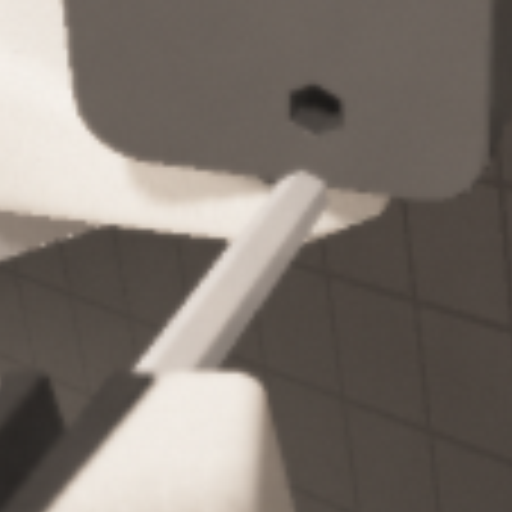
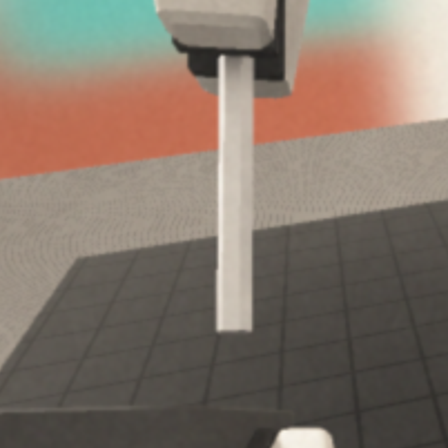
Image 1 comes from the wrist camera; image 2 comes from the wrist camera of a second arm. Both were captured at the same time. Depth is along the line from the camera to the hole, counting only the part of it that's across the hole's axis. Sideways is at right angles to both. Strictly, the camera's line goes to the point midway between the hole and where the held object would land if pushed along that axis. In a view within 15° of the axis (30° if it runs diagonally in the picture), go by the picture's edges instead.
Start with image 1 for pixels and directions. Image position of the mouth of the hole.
(315, 111)
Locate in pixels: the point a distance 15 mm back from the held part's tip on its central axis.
(232, 292)
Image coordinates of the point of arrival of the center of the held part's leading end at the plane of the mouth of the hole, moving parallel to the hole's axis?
(341, 141)
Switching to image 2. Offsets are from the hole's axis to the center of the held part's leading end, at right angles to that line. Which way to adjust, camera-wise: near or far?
Near.
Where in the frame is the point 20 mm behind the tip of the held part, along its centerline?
(235, 170)
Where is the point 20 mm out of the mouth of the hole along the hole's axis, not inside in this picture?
(207, 240)
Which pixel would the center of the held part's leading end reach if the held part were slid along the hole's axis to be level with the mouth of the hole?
(233, 410)
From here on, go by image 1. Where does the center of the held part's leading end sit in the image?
(305, 192)
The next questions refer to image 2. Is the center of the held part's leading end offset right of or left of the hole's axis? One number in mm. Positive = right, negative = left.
+3
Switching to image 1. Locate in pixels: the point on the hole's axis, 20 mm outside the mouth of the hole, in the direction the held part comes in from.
(222, 227)
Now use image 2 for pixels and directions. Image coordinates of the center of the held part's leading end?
(234, 333)
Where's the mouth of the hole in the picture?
(205, 410)
